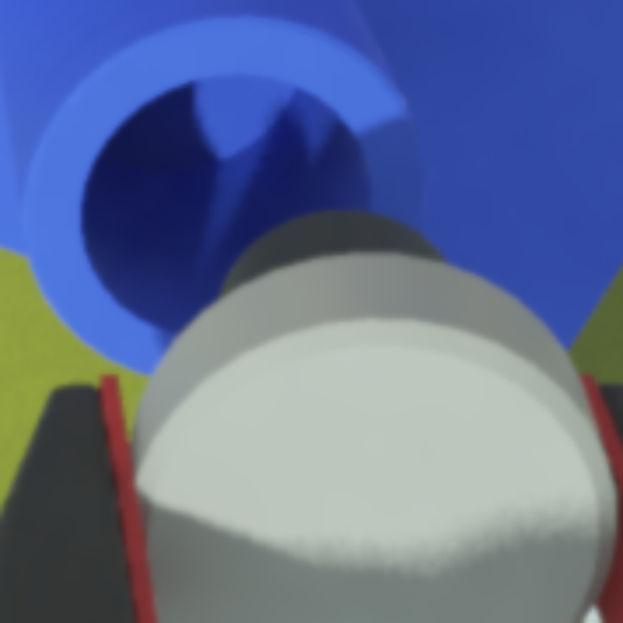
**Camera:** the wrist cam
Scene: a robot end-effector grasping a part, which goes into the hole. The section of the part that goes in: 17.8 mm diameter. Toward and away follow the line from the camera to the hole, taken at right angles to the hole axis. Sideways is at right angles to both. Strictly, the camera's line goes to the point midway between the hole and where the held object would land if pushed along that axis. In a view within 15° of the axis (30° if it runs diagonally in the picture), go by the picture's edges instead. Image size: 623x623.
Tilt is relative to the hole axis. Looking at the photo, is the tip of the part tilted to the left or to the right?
To the right.
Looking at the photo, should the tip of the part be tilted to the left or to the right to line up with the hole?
To the left.
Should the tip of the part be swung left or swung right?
It should be swung left.
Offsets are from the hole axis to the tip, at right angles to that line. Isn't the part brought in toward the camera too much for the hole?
No
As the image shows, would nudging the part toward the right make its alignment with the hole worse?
Yes
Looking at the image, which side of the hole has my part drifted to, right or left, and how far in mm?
Right, 4.3 mm
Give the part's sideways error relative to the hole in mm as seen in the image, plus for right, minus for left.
+4.3 mm
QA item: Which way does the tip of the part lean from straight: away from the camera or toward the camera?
The tip leans 5° away from the camera.
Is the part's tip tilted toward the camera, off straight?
No.
